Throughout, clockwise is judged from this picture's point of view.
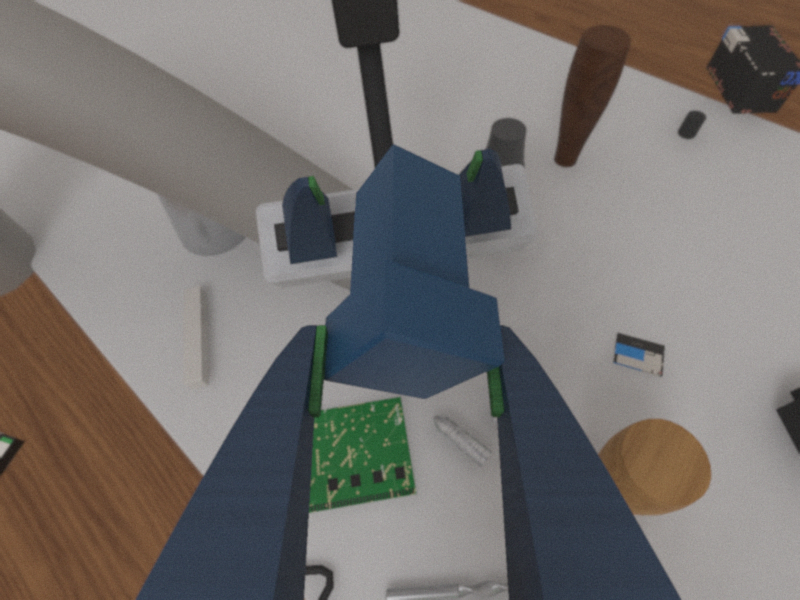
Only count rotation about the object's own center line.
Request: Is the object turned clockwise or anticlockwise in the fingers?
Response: Clockwise

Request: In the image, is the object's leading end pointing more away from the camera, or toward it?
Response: Away
